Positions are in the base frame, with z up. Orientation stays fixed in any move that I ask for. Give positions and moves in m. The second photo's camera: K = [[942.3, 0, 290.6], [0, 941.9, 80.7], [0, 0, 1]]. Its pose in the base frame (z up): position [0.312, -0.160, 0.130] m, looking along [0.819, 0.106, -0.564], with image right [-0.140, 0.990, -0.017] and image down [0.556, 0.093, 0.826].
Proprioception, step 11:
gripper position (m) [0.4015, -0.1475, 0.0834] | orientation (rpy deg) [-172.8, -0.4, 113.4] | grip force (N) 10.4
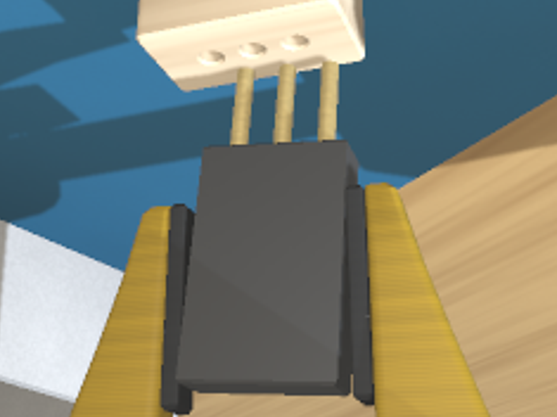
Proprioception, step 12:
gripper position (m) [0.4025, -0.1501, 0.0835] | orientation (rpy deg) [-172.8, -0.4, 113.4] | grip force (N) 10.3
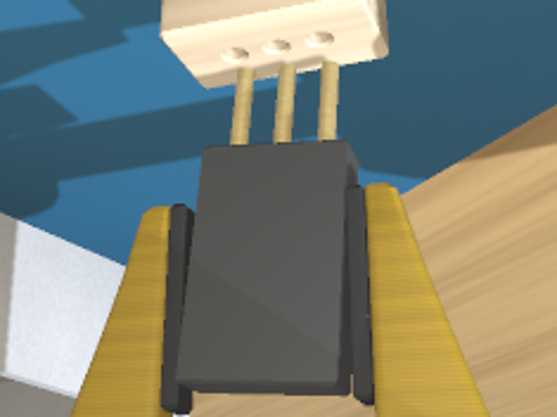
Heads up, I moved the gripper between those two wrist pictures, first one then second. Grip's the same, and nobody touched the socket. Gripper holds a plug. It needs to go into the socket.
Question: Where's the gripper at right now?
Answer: [0.4025, -0.1501, 0.0835]

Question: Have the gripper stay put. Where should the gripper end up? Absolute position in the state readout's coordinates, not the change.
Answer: [0.4025, -0.1501, 0.0835]

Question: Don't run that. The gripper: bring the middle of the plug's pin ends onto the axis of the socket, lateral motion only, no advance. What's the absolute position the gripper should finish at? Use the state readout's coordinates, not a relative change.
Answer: [0.3991, -0.1519, 0.0838]

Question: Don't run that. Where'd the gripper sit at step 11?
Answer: [0.4015, -0.1475, 0.0834]
